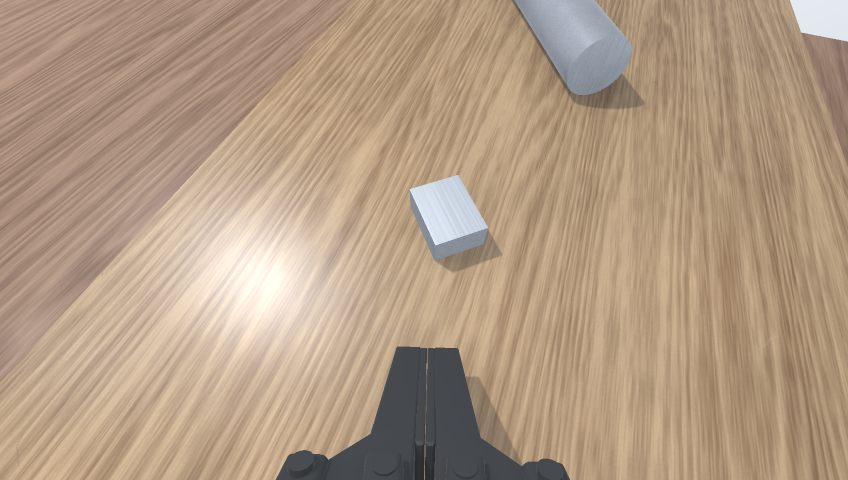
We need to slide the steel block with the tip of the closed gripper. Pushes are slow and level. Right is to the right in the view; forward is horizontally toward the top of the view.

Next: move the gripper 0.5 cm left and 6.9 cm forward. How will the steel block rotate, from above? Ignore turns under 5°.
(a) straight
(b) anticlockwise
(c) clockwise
c

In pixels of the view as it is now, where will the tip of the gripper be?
(414, 196)

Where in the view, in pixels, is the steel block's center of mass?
(446, 216)

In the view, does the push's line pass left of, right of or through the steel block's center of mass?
Left of it

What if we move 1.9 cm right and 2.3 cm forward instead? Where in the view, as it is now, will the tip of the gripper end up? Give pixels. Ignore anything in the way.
(479, 300)

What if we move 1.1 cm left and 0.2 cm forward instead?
(391, 362)

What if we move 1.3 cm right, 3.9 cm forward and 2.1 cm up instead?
(465, 230)

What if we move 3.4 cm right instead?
(534, 369)

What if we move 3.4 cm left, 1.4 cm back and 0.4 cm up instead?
(306, 419)

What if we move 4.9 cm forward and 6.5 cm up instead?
(427, 90)
